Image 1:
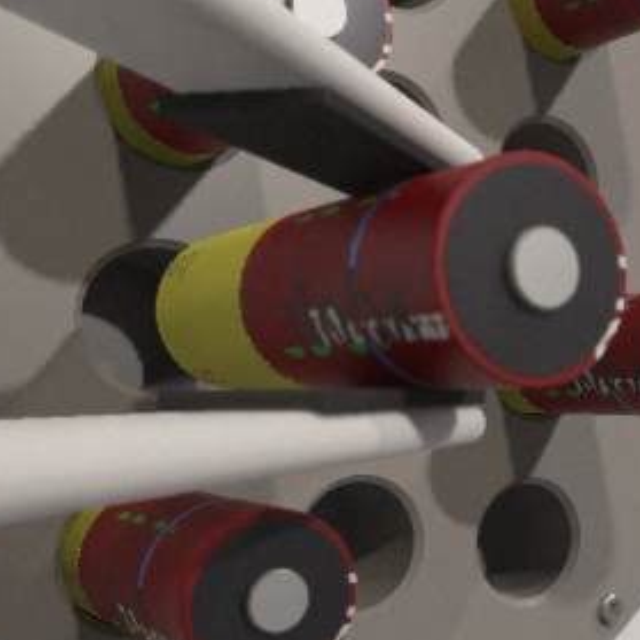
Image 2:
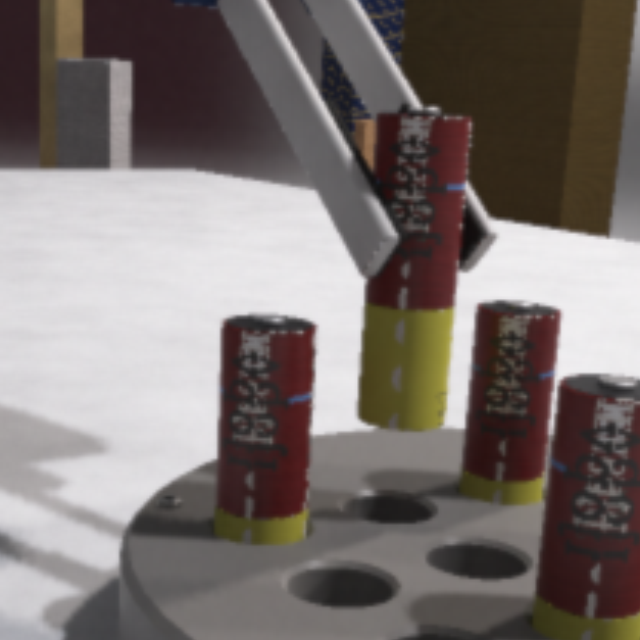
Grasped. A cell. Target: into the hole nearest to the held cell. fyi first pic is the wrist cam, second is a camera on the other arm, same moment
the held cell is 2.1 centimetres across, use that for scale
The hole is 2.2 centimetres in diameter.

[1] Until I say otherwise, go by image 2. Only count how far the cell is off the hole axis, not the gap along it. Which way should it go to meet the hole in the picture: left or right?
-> Left

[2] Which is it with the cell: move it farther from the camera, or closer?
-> Move it farther from the camera, 2 mm.

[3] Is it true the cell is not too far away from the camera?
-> Yes
